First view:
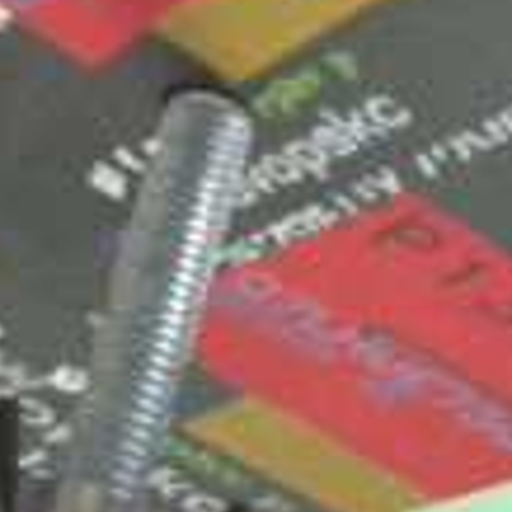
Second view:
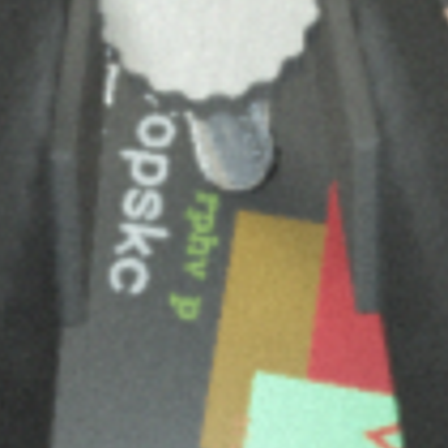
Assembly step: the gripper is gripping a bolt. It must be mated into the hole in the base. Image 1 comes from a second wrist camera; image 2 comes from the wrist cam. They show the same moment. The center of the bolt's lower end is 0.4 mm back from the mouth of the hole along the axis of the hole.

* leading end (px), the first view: (210, 115)
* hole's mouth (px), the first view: (206, 113)
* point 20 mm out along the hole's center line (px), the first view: (137, 298)
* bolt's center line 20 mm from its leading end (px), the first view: (153, 306)
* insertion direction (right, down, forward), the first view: [0.32, -0.82, 0.47]
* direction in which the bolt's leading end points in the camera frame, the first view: [0.27, -0.84, 0.46]
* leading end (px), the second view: (235, 156)
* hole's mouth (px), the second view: (238, 153)
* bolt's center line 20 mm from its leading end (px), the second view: (224, 92)
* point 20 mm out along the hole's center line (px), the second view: (239, 88)
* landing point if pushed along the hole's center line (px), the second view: (235, 157)
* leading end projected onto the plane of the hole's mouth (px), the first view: (211, 112)
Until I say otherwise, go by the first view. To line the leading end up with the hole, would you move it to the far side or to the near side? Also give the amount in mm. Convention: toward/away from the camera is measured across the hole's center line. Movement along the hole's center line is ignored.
0 mm
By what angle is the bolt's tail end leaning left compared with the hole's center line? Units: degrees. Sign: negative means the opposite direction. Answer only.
-3
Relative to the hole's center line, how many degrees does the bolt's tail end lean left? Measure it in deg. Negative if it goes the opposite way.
-3
